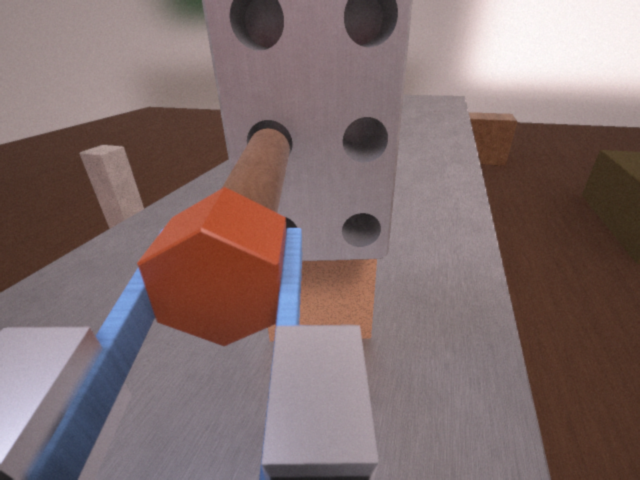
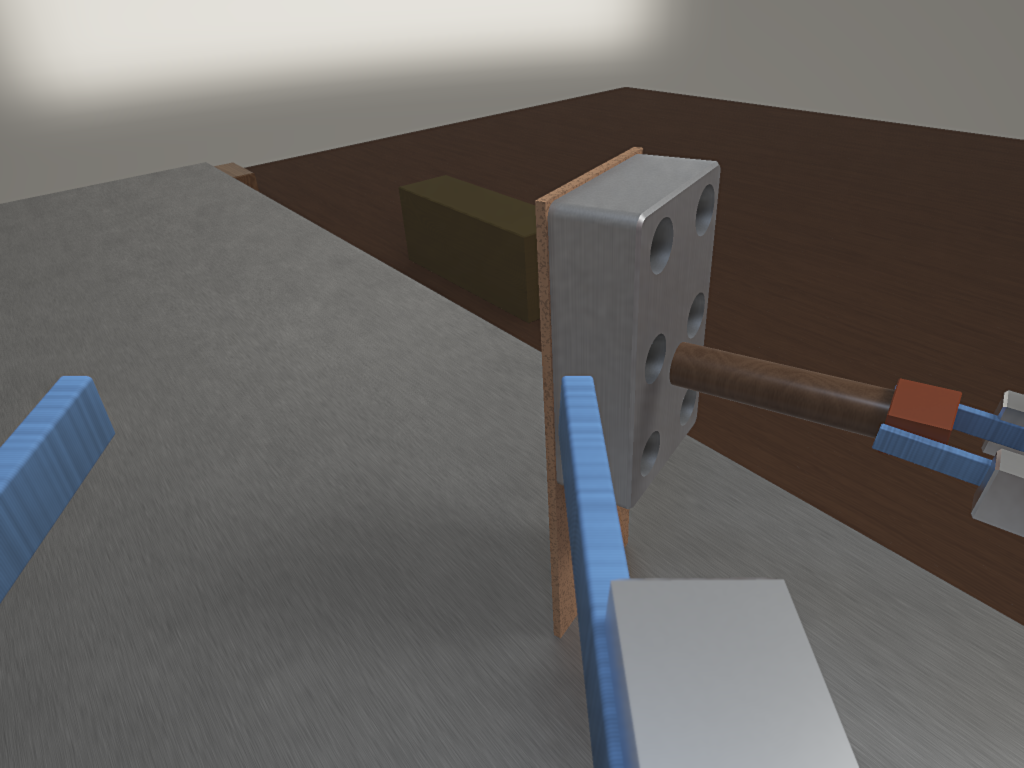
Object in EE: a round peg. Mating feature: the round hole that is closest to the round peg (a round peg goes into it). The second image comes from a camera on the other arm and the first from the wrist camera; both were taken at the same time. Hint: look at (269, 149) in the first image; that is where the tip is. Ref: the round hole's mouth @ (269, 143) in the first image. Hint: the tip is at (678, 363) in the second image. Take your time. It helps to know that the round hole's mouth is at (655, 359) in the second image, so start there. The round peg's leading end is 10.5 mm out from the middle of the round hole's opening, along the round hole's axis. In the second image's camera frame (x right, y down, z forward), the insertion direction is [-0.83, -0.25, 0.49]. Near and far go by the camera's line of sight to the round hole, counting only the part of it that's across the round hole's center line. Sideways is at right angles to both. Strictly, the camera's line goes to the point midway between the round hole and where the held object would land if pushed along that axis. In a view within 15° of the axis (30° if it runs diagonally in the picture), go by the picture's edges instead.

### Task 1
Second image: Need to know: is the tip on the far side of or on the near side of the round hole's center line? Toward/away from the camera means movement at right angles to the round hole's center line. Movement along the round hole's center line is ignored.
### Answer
far side
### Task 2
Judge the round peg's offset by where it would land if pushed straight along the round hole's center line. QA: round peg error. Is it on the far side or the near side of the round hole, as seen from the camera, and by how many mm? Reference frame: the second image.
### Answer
Far side, 0.9 mm
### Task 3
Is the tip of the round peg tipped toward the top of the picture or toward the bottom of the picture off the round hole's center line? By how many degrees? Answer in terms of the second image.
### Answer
0 degrees
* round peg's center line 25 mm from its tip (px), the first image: (262, 166)
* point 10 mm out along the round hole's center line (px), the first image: (267, 149)
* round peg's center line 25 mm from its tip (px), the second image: (733, 377)
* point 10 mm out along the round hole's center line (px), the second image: (676, 364)
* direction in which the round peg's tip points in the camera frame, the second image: [-0.83, -0.25, 0.49]
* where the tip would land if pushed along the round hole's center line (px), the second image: (656, 358)
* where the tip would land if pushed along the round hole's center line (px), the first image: (271, 143)
